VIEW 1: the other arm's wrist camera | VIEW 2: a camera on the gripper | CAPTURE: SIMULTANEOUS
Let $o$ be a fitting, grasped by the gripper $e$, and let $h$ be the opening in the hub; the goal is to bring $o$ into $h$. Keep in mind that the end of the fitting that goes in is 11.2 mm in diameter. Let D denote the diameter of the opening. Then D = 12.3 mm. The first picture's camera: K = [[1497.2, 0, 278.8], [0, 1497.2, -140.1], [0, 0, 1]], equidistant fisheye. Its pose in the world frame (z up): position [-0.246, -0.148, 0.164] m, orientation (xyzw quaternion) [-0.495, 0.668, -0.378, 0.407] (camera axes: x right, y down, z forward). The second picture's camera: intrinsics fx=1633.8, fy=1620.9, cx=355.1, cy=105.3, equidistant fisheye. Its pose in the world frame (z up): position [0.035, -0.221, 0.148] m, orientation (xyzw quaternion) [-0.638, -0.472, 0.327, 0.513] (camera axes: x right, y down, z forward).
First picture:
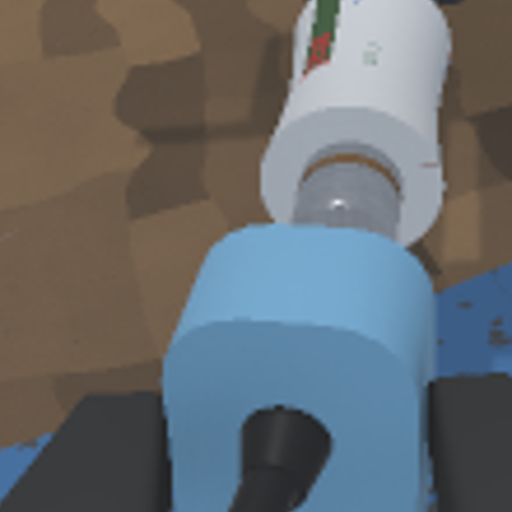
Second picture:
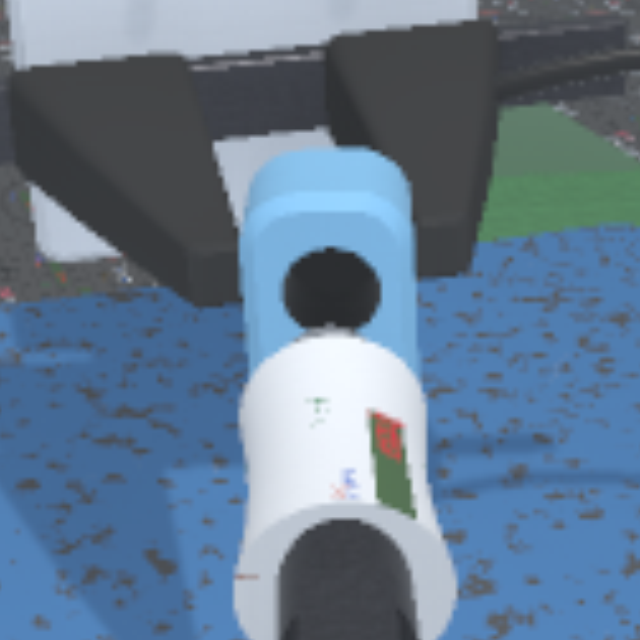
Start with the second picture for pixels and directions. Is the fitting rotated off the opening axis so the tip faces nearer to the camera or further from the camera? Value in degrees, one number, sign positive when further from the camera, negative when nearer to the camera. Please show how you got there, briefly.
If it were straight, the fitting would be seen about 29° from end-on
It's seen about 28° from end-on
Its back end leans 29 - 28 = 1° nearer to the camera, so its tip points further from the camera
Answer: +1

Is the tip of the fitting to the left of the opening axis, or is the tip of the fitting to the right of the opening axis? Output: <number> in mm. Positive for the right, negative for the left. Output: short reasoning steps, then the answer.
Tip at [329, 367], opening at [331, 292]
Gap along the axis ≈ 16.0 mm
Pushed straight in, it lands at [332, 304]
Its miss has a component of 1.8 px to the right
Scale that way ≈ 8.18 px/mm
Offset = 1.8 / 8.18 = 0.2 mm
Answer: +0.2

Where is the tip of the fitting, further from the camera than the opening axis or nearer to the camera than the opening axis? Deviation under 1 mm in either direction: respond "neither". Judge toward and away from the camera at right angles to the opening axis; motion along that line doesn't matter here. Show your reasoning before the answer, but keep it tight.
The second picture: tip at [329, 367], opening at [331, 292]
The first picture: tip at [341, 248], opening at [316, 328]
Let g be the gap along the axis, d the offset away from the second picture's camera, and s the offset to the right in the second picture
s ≈ 0.2 mm
In the second picture it looks 8.6 mm out along the axis: 0.45 g + 0.9 d = 8.6
In the first picture it looks 8.6 mm out along the axis: 0.62 g - 0.74 d - 0.26 s = 8.6
Solving: g = 15.9 mm, d = 1.6 mm
Answer: Further

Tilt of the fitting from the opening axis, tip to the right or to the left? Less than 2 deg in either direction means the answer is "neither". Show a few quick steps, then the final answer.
Tip at [329, 367]
30 mm back along its center line: [339, 508]
If it were straight, that would be at [322, 514]
The difference has a component of 16.1 px to the right
At about 10.28 px/mm, that's 16.1 / 10.28 = 1.6 mm
Its back end leans asin(1.6 / 30) = 3° that way, so its tip points to the left
Answer: Left

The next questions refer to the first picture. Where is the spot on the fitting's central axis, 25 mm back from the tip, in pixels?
[360, 124]

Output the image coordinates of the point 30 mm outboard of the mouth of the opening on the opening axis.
[360, 164]

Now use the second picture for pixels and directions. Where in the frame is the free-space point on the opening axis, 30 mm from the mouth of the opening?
[325, 417]

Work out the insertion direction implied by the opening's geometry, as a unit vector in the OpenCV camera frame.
[0.01, -0.34, 0.94]

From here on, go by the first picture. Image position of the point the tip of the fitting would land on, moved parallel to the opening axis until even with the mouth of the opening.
[316, 342]

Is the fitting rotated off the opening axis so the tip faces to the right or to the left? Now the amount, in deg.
3 deg right

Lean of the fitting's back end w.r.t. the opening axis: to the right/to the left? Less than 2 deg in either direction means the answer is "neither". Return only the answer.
Left
